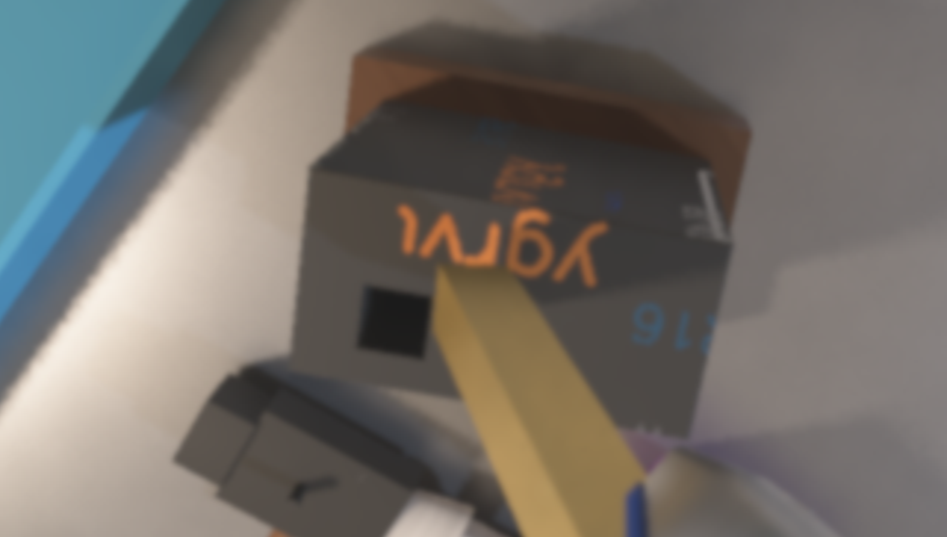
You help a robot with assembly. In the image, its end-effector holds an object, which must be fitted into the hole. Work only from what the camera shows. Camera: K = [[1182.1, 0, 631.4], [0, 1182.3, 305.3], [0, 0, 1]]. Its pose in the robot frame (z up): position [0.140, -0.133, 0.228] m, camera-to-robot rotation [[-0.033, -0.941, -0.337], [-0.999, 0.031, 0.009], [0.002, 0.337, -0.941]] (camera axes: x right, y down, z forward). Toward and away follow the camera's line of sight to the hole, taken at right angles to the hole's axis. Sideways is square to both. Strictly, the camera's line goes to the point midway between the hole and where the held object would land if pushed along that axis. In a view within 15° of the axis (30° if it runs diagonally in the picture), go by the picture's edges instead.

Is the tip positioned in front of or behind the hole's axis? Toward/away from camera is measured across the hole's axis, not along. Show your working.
Tip at x=469, y=295, hole at x=394, y=322
Gap along the axis ≈ 6.2 mm
Pushed straight in, it lands at x=475, y=281
Its miss has a component of 71.2 px toward the viewer
Scale that way ≈ 6.49 px/mm
Offset = 71.2 / 6.49 = 11.0 mm
Answer: In front
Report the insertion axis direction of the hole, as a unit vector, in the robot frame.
[0.00, 0.00, -1.00]
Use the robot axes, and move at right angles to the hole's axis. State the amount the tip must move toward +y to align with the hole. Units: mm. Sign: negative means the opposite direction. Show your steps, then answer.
Move to the right ≈ -7.9 mm, along [-0.47, -0.88, 0.00]
Move away from the viewer ≈ 11.0 mm, along [-0.88, 0.47, 0.00]
y: -7.9 × -0.88 + 11.0 × 0.47 = 12.1 mm
Answer: 12.1
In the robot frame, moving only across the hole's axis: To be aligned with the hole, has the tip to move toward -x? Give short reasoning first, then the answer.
Move to the right ≈ -7.9 mm, along [-0.47, -0.88, 0.00]
Move away from the viewer ≈ 11.0 mm, along [-0.88, 0.47, 0.00]
x: -7.9 × -0.47 + 11.0 × -0.88 = -6.0 mm
Answer: Yes
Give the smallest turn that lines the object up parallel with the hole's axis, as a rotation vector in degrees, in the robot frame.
[-18, 4, 0]
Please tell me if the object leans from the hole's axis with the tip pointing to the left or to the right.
Left
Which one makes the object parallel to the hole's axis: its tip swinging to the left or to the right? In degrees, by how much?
18° right
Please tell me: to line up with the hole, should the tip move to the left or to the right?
Left
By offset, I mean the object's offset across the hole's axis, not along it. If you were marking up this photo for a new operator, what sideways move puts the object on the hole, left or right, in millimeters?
Left, 7.9 mm
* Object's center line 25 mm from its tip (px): x=510, y=371
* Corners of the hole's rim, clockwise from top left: x=363, y=284, x=433, y=296, x=424, y=360, x=355, y=348
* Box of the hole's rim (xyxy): [355, 284, 433, 360]
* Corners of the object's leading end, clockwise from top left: x=441, y=265, x=503, y=267, x=496, y=324, x=436, y=323
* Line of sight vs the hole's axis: 23°
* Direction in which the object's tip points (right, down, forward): [-0.32, -0.37, 0.87]
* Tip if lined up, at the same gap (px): x=385, y=338
